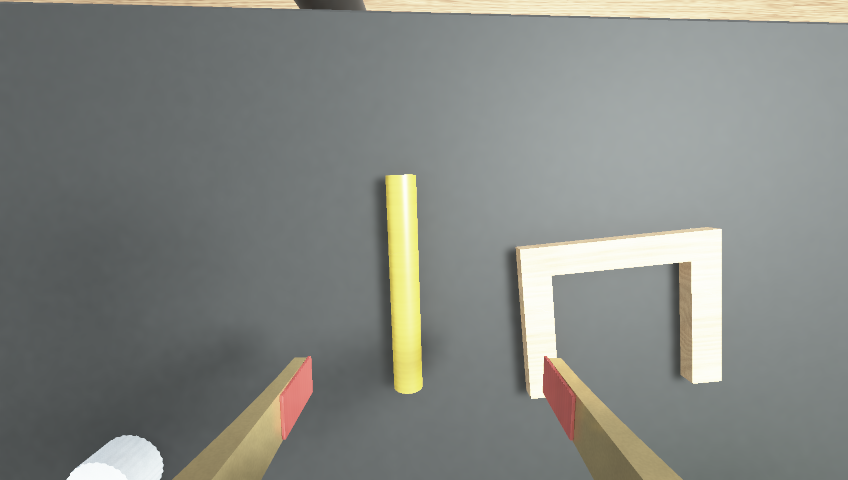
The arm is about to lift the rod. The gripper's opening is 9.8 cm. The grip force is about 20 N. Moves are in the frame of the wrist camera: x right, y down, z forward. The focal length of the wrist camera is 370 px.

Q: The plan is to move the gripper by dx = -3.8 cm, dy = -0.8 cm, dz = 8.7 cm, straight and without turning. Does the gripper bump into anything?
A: Yes.

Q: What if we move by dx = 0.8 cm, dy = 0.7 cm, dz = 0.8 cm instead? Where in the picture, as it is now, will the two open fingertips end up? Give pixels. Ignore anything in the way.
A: (335, 382) and (555, 383)

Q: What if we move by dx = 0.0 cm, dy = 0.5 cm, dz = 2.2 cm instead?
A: (325, 367) and (528, 367)

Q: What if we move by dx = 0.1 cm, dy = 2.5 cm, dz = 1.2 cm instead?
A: (321, 418) and (535, 418)

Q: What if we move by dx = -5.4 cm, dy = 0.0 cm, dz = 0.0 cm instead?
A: (186, 373) and (416, 374)

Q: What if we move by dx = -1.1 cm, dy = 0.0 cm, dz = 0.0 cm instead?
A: (285, 373) and (516, 374)

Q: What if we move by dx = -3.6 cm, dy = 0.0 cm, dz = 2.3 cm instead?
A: (252, 356) and (453, 356)

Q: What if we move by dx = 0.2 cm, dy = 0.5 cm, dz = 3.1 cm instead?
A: (333, 361) and (526, 361)
